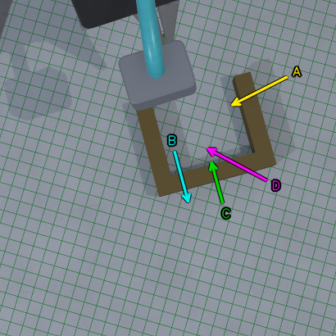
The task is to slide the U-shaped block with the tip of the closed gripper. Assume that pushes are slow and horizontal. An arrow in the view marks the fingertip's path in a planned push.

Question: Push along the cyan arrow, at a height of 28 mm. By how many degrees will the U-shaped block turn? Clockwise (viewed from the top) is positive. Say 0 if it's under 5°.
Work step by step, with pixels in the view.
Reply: The push goes from (174, 151) to (188, 201).
In the view, it goes mostly down.
The center of mass is at (207, 146).
The push's line passes left of the center of mass.
Pushing down, left of the center of mass, turns it counterclockwise.
Answer: -18
